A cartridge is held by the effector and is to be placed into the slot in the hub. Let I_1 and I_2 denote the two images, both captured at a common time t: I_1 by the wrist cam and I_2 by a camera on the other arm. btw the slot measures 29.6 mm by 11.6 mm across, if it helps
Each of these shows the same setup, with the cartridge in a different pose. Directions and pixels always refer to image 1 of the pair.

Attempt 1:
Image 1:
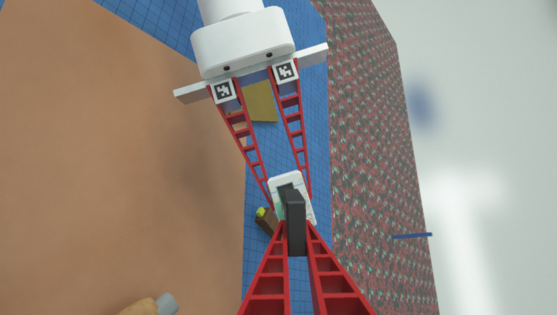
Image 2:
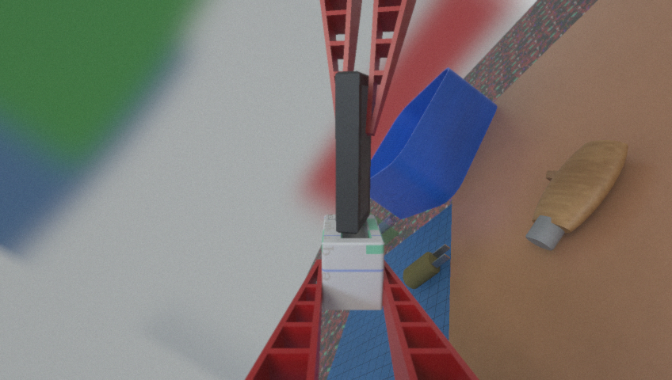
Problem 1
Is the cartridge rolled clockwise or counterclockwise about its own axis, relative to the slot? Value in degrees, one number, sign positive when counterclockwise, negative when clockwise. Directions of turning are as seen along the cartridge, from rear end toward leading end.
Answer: -16
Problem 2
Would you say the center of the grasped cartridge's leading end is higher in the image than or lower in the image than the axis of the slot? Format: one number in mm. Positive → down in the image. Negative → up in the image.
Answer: 2
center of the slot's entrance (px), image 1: [290, 204]
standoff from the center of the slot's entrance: 0 mm

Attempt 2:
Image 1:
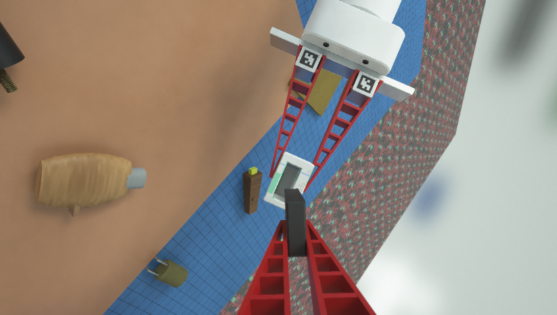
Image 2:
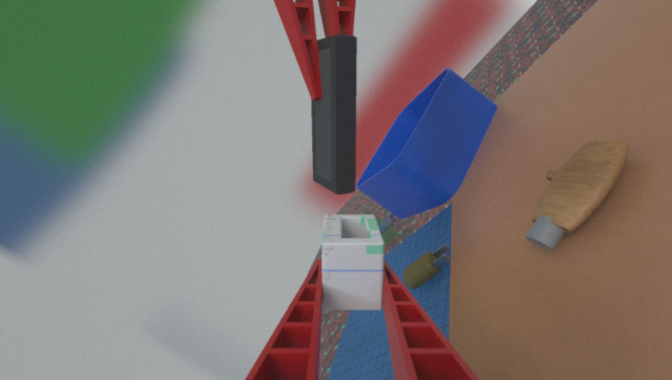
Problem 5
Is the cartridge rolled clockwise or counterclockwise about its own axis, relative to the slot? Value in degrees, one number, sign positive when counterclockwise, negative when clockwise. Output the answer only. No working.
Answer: 25
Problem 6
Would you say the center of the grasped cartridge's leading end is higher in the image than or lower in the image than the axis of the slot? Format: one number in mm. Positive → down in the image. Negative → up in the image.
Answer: 16
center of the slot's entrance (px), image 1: [286, 183]
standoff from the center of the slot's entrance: 16 mm

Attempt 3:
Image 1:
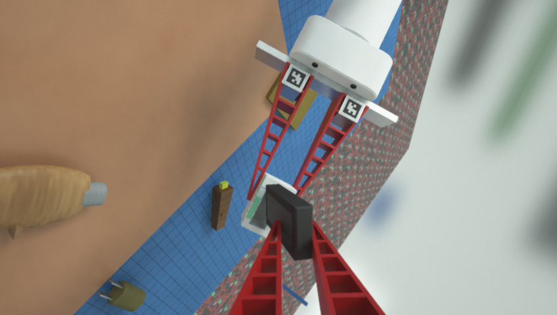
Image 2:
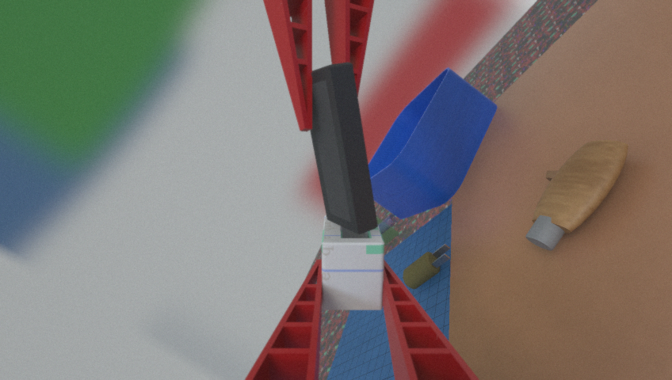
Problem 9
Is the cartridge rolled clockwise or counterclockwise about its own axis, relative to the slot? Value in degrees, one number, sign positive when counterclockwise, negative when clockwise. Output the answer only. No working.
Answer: 29
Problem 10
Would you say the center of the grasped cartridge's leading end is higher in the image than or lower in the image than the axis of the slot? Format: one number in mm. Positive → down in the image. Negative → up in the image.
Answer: -4
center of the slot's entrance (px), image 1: [266, 208]
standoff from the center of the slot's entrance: 3 mm

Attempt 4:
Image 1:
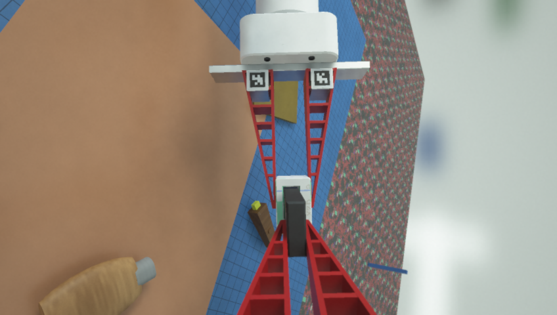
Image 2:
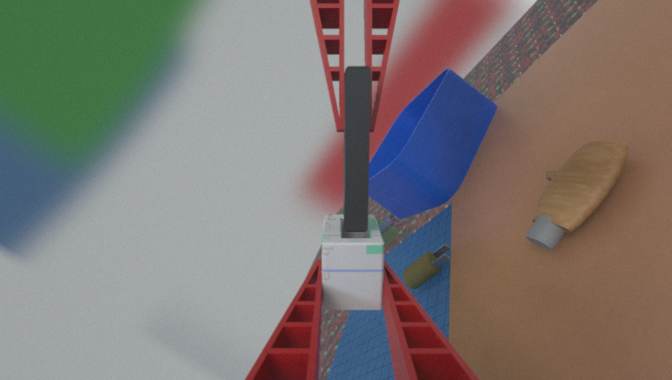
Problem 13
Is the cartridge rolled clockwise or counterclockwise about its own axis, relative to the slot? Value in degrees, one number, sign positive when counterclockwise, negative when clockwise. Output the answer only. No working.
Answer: 0
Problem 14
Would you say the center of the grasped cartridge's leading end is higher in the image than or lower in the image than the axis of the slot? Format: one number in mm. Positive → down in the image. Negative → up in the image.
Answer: 0
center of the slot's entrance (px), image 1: [291, 207]
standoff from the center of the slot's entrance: 2 mm
